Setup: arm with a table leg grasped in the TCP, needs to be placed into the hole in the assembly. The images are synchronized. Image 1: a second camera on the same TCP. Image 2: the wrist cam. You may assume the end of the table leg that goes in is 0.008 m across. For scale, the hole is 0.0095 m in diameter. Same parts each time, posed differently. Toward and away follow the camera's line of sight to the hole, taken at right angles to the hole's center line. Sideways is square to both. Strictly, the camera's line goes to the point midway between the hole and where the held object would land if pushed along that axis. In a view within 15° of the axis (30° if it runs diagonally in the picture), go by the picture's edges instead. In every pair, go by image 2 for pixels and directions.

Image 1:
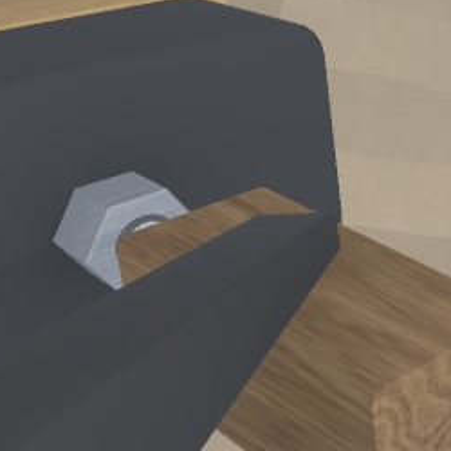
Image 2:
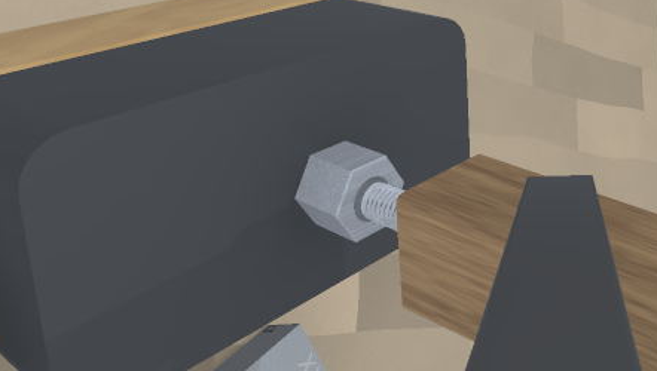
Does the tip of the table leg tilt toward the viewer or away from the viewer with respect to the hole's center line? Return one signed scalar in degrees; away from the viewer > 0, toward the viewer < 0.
0

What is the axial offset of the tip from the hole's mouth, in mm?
1 mm

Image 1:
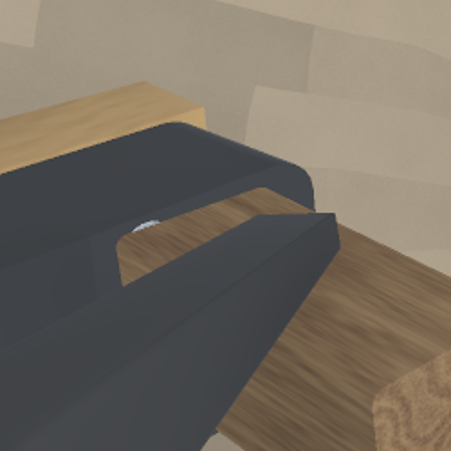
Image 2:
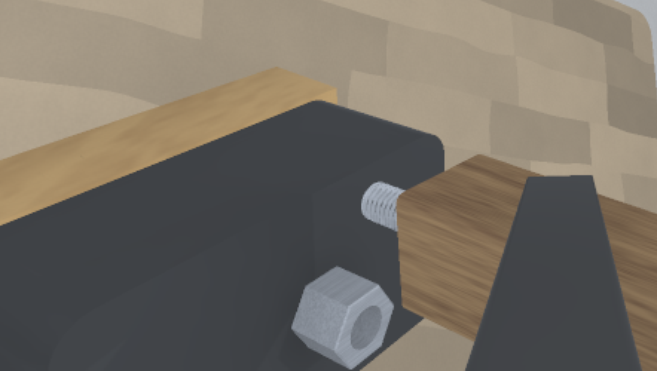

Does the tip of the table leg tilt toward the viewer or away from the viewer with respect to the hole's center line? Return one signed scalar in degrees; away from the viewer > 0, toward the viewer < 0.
6

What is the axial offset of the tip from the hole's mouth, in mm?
4 mm
